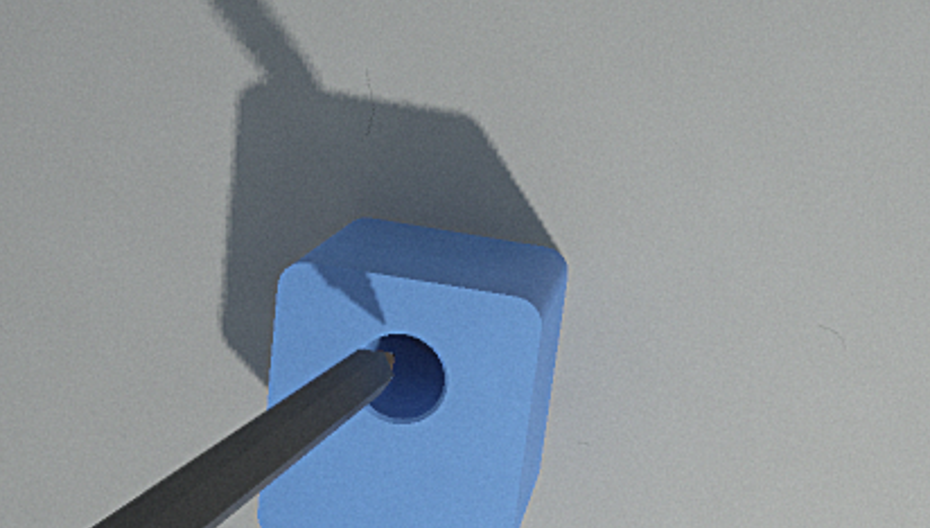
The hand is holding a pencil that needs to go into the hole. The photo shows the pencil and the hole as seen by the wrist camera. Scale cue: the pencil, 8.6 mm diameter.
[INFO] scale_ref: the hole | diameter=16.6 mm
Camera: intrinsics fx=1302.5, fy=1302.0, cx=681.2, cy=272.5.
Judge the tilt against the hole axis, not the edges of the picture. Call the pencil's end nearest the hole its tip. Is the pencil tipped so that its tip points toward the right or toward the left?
Its tip points toward the right.
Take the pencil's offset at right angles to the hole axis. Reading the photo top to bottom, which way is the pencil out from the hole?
Toward the top
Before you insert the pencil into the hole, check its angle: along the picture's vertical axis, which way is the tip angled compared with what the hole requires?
Down
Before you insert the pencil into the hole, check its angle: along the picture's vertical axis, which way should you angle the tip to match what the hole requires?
Up
